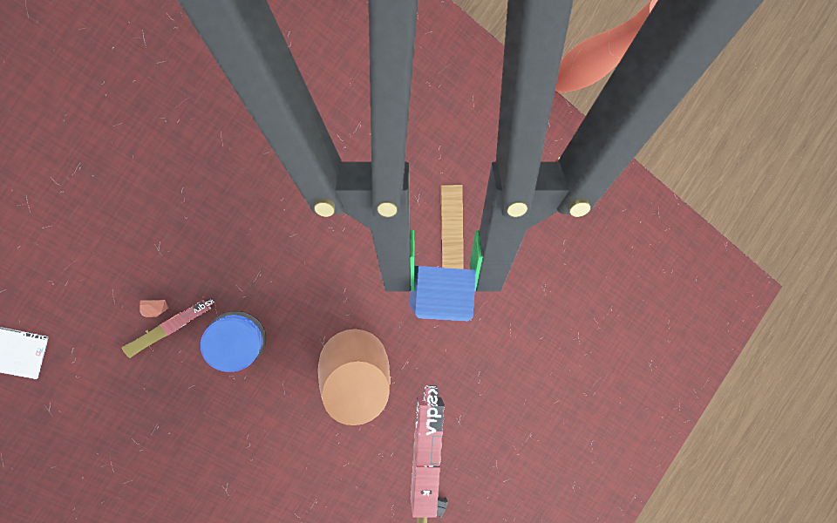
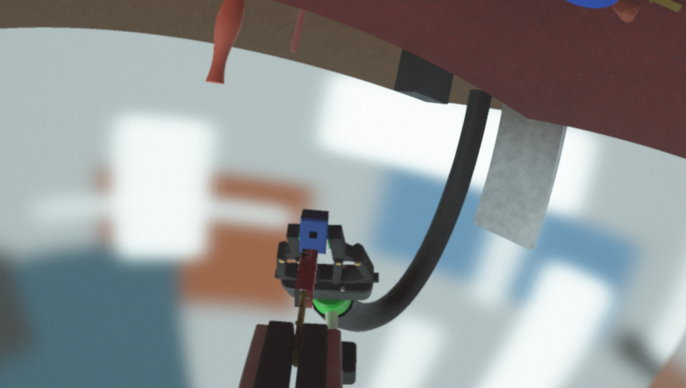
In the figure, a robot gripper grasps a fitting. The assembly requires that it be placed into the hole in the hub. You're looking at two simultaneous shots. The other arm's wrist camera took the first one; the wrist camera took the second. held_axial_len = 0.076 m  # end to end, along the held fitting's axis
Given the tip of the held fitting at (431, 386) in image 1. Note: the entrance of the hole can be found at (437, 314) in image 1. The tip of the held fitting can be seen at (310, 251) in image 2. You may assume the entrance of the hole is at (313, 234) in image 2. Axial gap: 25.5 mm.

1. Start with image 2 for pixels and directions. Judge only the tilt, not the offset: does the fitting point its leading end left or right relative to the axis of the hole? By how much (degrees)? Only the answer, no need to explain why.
0 degrees
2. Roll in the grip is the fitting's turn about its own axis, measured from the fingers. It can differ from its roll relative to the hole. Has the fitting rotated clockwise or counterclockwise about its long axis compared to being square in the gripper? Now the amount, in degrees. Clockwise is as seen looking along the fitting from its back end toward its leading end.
Unclear from this view: somewhere between 18 degrees clockwise and 22 degrees counterclockwise. I'd look again from closer, or from another side.
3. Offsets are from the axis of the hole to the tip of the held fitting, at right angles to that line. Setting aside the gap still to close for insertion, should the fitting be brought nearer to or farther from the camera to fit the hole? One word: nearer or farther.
farther
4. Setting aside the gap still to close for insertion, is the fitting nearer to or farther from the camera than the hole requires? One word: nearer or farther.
nearer
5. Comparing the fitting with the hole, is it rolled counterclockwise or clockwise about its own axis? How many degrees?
Hard to tell from this view: somewhere between 16 degrees clockwise and 24 degrees counterclockwise. I'd look again from closer, or from another side.
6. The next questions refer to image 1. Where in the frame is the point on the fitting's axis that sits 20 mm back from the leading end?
(427, 444)
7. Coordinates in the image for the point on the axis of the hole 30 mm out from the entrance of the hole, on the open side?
(431, 402)
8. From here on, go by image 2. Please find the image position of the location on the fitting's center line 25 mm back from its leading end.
(306, 277)
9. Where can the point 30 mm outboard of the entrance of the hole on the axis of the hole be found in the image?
(309, 259)
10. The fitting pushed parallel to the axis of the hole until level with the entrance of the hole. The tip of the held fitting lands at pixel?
(313, 231)
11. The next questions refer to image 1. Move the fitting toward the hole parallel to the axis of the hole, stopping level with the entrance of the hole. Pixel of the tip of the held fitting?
(436, 313)
